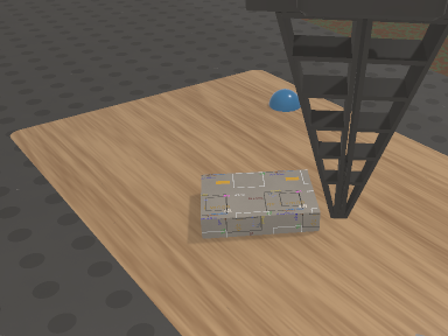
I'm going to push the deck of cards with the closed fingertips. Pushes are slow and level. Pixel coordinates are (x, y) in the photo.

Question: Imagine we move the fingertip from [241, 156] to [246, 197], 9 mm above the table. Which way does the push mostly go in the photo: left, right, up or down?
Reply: down

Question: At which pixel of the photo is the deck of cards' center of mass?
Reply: [258, 201]

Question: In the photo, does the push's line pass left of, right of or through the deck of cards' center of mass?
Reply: Left of it

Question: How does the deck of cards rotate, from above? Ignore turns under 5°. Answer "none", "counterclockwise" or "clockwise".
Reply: counterclockwise
